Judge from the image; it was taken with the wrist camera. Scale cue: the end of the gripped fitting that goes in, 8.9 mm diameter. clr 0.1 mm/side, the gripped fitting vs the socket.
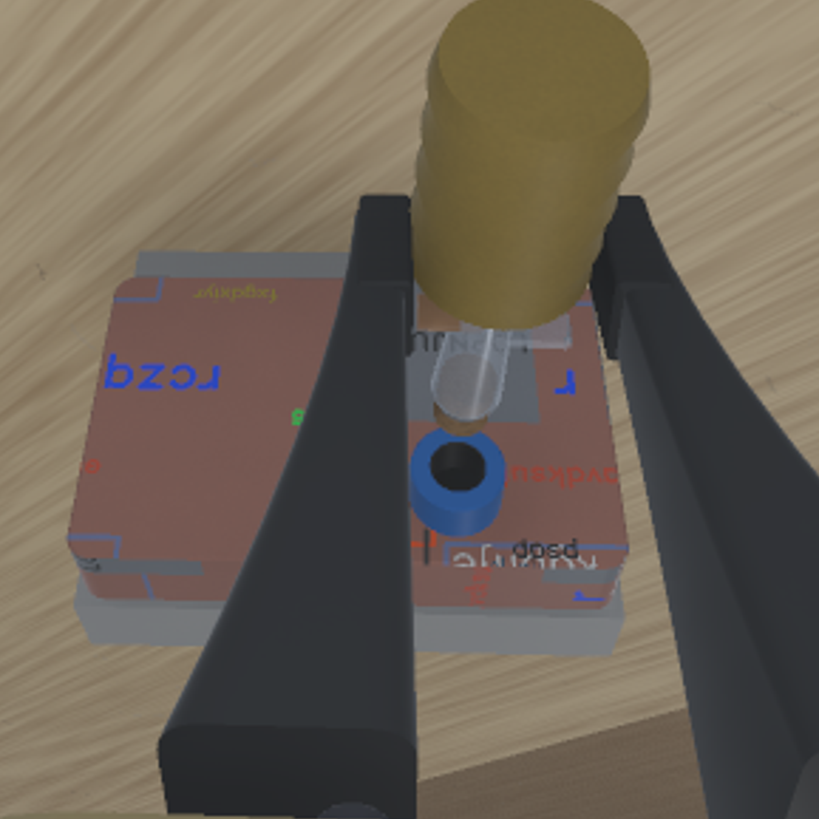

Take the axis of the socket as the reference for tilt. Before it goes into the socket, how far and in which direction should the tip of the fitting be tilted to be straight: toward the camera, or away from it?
4° toward the camera
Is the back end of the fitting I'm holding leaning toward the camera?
Yes.
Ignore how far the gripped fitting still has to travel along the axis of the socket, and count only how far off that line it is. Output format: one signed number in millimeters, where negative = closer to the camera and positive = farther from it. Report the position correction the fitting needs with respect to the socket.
-1.5
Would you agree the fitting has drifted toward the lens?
No
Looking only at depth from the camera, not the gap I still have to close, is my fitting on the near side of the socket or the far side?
It's on the far side.
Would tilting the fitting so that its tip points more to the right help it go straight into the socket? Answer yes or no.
yes
